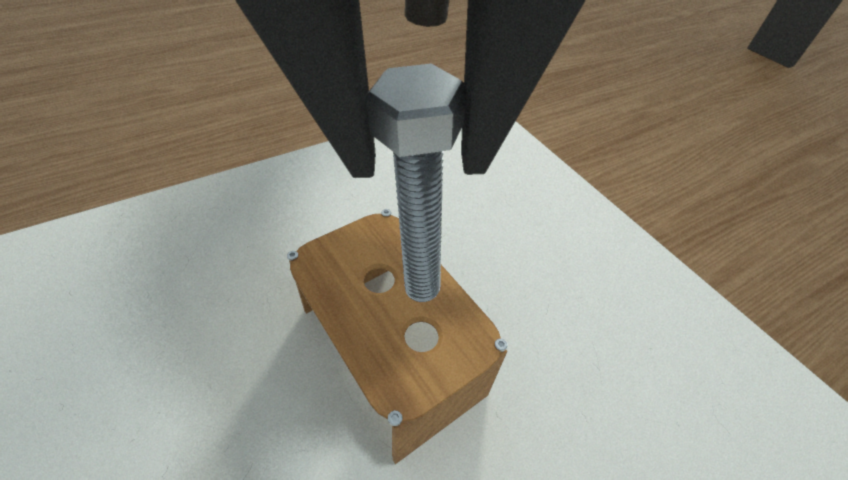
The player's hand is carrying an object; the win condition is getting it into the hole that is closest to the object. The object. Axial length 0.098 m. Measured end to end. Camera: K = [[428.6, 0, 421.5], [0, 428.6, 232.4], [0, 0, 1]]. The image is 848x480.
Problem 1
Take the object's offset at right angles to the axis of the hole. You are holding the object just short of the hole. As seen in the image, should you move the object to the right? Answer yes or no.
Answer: Yes
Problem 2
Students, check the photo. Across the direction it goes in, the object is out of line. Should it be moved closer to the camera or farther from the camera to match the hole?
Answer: Closer
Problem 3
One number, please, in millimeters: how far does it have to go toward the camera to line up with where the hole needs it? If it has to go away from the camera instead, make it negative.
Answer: +7.6 mm
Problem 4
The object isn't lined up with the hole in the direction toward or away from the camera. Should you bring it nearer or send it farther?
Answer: Nearer
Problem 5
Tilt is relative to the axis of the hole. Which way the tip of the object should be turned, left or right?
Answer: It should be turned to the left.
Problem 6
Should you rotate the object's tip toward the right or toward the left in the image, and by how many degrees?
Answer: Toward the left, 3.7°
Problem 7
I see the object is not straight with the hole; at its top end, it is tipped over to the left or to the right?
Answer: It is tipped to the left.
